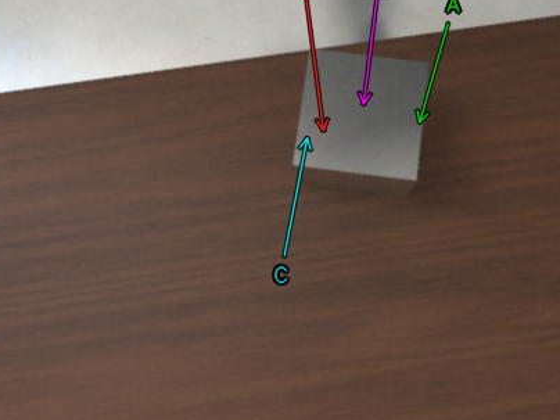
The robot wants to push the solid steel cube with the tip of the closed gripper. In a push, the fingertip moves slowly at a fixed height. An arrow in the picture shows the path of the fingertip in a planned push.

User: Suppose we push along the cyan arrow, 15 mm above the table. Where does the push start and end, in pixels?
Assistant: From (284, 256) to (307, 138)

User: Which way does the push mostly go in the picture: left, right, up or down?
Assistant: up

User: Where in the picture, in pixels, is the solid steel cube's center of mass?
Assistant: (360, 128)

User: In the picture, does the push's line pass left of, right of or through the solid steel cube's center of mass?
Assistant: Left of it

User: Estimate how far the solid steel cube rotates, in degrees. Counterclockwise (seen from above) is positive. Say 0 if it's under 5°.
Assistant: -28
